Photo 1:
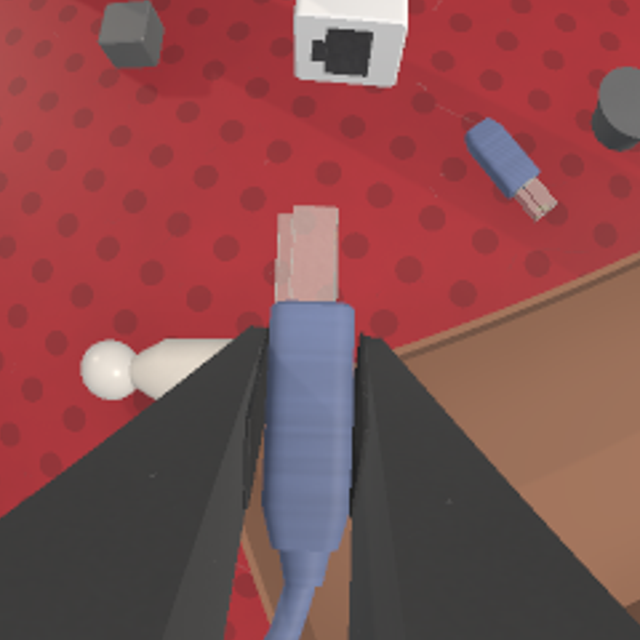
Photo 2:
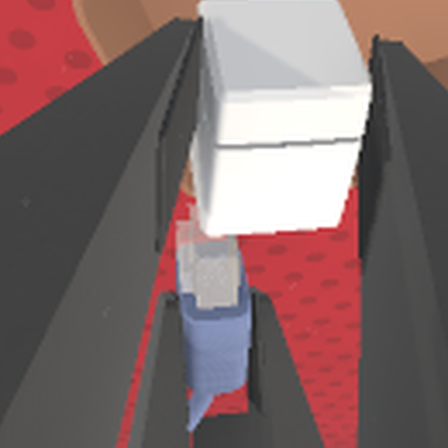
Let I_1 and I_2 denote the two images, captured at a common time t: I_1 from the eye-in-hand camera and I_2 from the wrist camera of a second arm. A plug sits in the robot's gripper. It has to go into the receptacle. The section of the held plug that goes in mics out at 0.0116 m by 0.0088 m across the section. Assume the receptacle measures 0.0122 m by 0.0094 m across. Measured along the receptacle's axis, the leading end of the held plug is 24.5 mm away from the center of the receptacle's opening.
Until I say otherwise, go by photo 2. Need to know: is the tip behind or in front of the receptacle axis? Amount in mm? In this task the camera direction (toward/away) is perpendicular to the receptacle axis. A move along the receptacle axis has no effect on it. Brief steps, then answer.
Photo 2: tip at (213, 229), receptacle at (260, 180)
Photo 1: tip at (315, 219), receptacle at (347, 53)
Let g be the gap along the axis, d the offset away from photo 2's camera, and s the offset to the right in photo 2
s ≈ -5.4 mm
In photo 2 it looks 9.3 mm out along the axis: 0.66 g - 0.75 d - 0.03 s = 9.3
In photo 1 it looks 25.8 mm out along the axis: 0.8 g + 0.58 d - 0.14 s = 25.8
Solving: g = 24.5 mm, d = 9.4 mm
=> 9.4 mm behind

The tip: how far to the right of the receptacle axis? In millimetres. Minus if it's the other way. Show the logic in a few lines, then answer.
Tip at (213, 229), receptacle at (260, 180)
Gap along the axis ≈ 24.5 mm
Pushed straight in, it lands at (226, 124)
Its miss has a component of 41.0 px to the left
Scale that way ≈ 7.57 px/mm
Offset = 41.0 / 7.57 = 5.4 mm
=> -5.4

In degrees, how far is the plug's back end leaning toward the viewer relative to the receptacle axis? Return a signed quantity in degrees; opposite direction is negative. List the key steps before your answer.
Tip at (213, 229)
30 mm back along its center line: (212, 322)
If it were straight, that would be at (202, 322)
The difference has a component of 1.8 px away from the viewer
At about 4.43 px/mm, that's 1.8 / 4.43 = 0.4 mm
Its back end leans asin(0.4 / 30) = 1° that way, so its tip points toward the viewer
=> -1

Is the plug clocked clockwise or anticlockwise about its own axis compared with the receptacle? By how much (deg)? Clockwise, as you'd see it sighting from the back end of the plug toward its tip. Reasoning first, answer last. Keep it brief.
Across its tip, its midline runs from (185, 232) to (241, 227)
Matched to the receptacle, that would run from (185, 232) to (241, 227)
So it's rolled about 0°
=> 0°

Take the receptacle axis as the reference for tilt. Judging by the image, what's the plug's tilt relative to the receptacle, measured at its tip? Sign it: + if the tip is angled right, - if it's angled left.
-3°

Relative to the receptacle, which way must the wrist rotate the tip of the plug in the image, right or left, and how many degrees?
Right, 3 degrees

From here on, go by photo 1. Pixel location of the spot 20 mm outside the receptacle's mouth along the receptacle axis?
(339, 166)

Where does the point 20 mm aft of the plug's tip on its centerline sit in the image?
(311, 347)

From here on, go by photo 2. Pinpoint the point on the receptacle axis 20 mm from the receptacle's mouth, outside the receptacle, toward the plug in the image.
(244, 265)

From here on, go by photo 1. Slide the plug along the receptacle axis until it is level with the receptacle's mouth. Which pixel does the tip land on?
(327, 87)

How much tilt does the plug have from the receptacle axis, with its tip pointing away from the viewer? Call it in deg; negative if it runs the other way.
0
